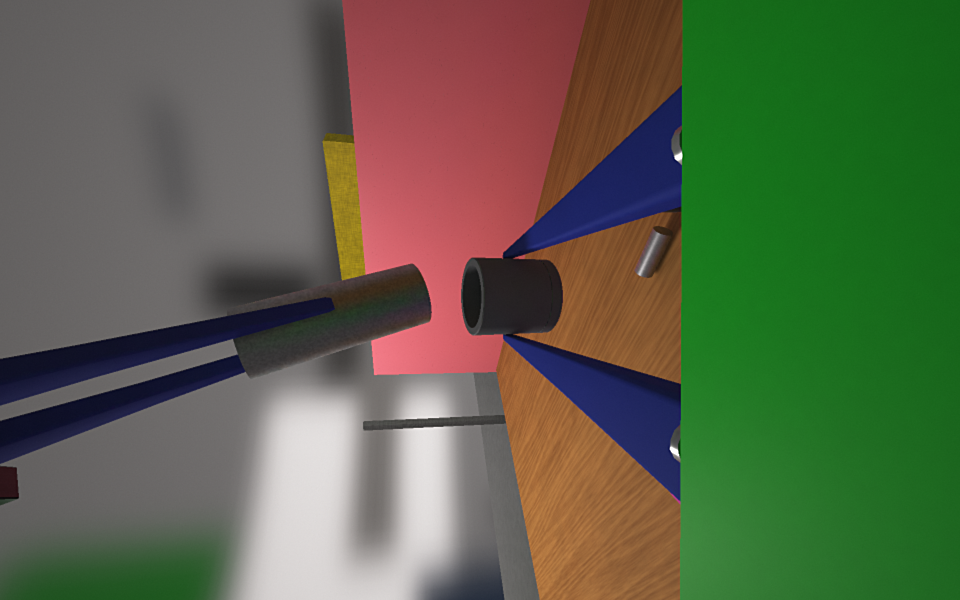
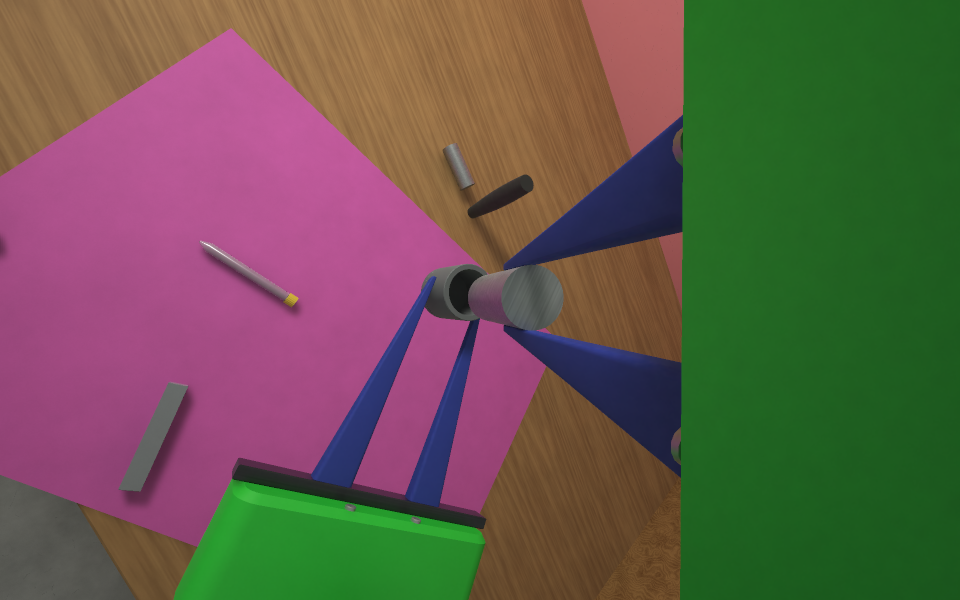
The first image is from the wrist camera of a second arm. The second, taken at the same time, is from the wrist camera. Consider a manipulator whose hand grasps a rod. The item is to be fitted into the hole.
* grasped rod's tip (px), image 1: [418, 293]
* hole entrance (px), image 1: [471, 296]
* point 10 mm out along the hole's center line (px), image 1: [447, 296]
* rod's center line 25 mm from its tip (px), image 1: [352, 312]
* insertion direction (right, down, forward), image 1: [0.94, -0.01, 0.33]
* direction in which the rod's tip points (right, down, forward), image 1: [0.86, -0.28, 0.43]
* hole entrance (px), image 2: [469, 292]
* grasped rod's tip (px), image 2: [490, 297]
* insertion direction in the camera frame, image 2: [-0.51, -0.01, 0.86]
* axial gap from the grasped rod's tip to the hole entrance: 21.6 mm
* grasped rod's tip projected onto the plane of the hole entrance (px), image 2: [469, 297]
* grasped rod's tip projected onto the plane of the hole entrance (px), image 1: [473, 293]
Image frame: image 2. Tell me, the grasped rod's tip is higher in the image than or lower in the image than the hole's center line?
lower
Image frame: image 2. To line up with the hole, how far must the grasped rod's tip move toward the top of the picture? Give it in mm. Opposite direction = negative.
3.0
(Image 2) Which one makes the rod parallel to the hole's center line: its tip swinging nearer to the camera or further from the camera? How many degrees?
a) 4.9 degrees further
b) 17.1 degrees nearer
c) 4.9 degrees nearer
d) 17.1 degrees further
b
